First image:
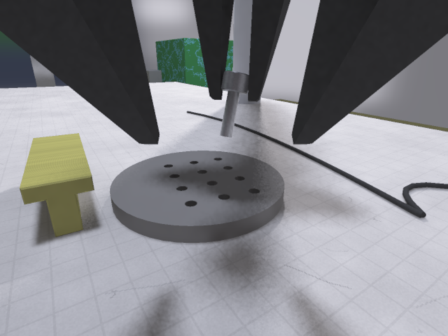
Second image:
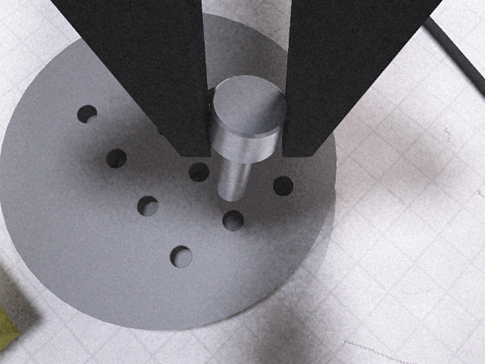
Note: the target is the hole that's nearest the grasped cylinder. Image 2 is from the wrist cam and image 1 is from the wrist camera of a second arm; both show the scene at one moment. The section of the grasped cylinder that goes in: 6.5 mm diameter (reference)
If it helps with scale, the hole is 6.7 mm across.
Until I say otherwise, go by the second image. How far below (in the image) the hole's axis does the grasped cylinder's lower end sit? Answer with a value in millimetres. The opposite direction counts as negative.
-0.3

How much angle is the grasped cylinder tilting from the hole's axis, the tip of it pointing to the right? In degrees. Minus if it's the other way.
-7.6

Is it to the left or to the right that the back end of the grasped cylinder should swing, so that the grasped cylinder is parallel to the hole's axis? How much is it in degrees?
Left, 7.6 degrees

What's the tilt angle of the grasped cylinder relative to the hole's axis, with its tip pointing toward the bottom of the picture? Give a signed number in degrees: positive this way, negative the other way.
11.7

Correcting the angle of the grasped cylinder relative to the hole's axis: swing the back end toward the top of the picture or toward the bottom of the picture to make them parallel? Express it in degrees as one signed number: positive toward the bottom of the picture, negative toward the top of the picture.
11.7
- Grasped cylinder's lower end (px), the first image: (225, 136)
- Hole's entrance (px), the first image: (224, 196)
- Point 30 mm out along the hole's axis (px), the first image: (224, 147)
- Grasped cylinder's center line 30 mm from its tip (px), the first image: (236, 78)
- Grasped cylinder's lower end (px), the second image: (231, 189)
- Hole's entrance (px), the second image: (233, 220)
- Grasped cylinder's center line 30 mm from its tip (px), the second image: (248, 111)
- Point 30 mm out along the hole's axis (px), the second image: (229, 196)
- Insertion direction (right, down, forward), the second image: [0.00, 0.28, 0.96]
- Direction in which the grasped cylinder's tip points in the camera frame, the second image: [-0.13, 0.47, 0.87]
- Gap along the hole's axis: 35.9 mm
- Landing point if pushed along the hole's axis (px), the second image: (235, 219)
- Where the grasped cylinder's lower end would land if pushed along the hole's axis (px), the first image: (225, 196)

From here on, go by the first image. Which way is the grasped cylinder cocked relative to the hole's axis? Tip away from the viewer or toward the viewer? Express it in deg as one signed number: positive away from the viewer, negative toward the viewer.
-9.9

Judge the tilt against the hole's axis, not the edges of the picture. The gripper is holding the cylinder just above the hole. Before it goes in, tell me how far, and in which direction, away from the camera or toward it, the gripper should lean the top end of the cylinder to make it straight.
9.9 degrees, toward the camera

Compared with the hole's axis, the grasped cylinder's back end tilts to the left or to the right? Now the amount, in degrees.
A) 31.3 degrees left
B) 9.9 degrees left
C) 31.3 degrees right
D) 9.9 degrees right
D

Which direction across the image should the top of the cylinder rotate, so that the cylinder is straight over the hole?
Left
